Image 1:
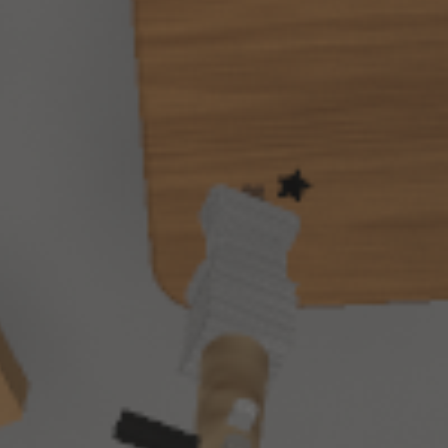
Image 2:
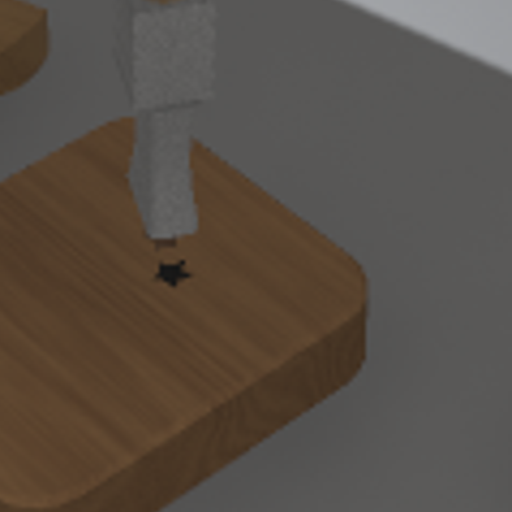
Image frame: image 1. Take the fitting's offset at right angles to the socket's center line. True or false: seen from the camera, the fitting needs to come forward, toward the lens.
False
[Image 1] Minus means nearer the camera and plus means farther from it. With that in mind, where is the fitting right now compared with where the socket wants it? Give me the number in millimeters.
-4.9 mm
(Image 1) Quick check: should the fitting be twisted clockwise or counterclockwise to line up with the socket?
counterclockwise
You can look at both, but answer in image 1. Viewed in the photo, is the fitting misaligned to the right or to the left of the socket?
Left
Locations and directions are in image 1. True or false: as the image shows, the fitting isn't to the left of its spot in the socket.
False
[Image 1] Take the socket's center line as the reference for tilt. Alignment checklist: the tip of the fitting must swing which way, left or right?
left
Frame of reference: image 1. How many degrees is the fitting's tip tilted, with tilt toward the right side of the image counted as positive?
3°
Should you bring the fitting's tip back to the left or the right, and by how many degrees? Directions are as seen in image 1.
The left, 3°
